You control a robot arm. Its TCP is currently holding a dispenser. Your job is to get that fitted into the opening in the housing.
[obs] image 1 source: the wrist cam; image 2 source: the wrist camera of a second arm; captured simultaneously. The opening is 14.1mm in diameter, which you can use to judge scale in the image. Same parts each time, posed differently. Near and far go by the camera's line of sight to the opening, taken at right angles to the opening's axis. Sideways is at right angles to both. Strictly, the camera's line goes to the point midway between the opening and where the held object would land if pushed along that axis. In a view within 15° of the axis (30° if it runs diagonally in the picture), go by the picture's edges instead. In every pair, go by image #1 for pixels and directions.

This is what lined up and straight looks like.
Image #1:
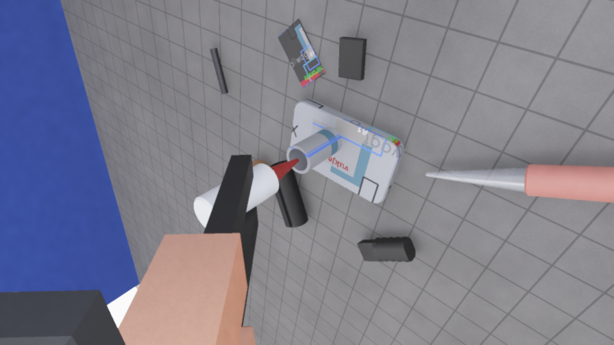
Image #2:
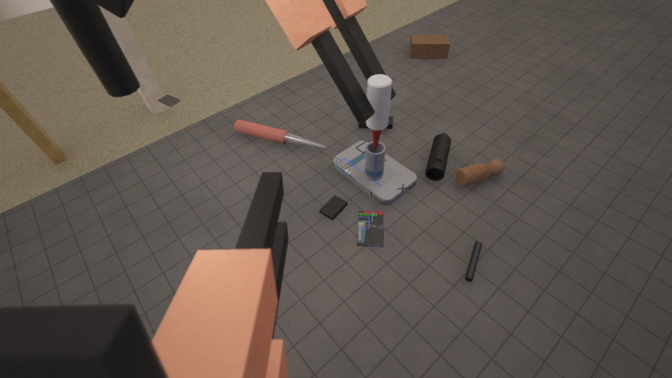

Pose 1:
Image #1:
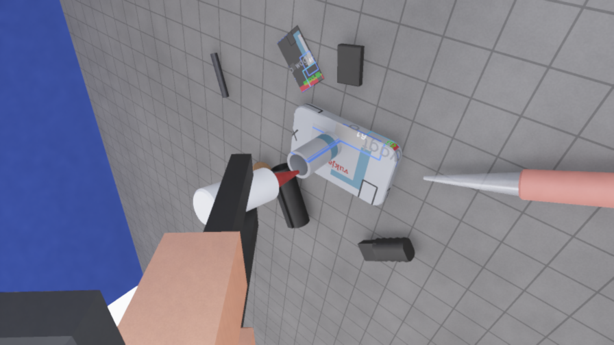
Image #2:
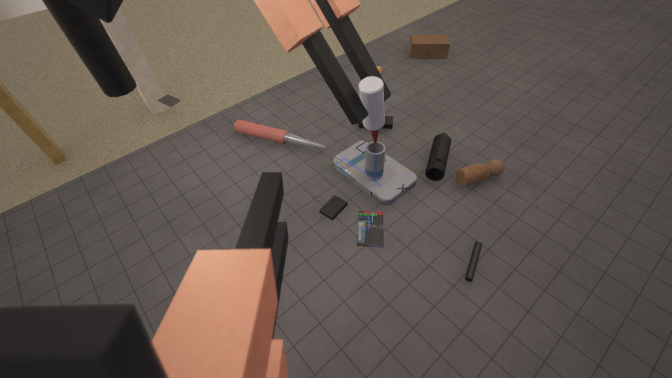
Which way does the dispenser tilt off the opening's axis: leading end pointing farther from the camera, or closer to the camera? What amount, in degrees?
farther, 7°

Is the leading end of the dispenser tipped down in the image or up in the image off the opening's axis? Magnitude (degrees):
down, 9°
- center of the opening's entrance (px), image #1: [298, 165]
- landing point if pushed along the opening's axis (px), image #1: [301, 169]
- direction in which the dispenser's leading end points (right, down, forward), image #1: [0.62, -0.25, 0.75]

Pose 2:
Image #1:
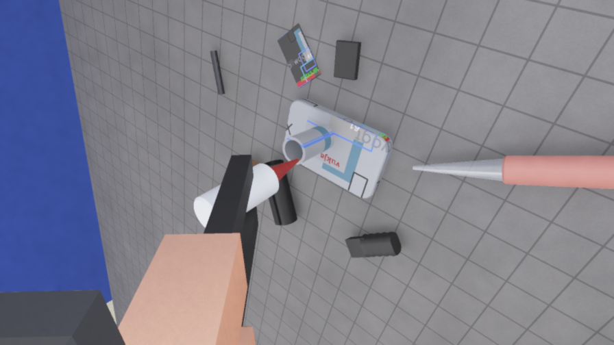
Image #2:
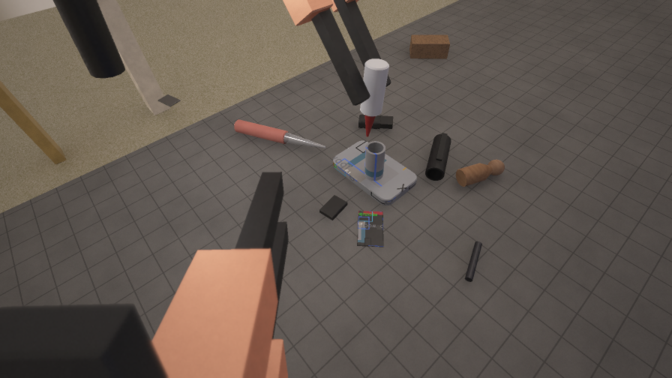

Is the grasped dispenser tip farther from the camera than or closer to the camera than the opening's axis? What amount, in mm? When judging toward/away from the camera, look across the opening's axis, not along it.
closer, 7 mm

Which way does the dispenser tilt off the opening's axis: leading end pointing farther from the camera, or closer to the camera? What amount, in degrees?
closer, 5°

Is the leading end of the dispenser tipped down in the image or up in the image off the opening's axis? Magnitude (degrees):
up, 3°
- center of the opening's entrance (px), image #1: [293, 151]
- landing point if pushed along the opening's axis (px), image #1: [306, 155]
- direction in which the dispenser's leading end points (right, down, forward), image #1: [0.61, -0.41, 0.68]

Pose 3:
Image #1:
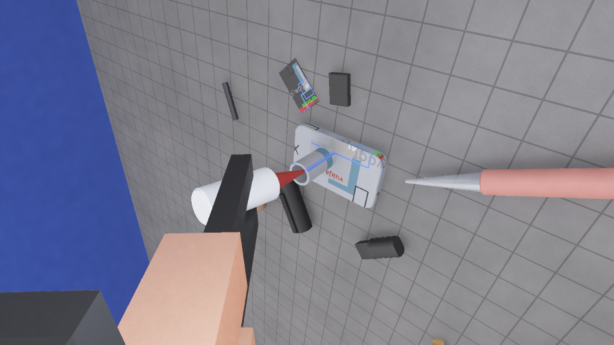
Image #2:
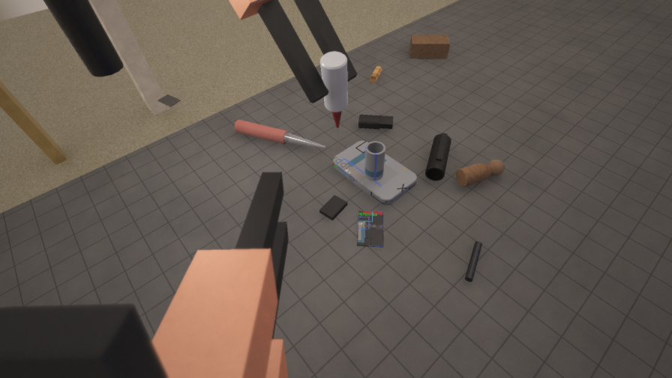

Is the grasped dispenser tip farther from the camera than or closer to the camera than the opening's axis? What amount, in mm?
closer, 33 mm

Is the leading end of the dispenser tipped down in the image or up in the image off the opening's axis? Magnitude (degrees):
down, 10°
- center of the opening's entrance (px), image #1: [299, 174]
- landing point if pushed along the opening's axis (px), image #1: [327, 155]
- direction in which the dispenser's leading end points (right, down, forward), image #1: [0.70, -0.25, 0.67]
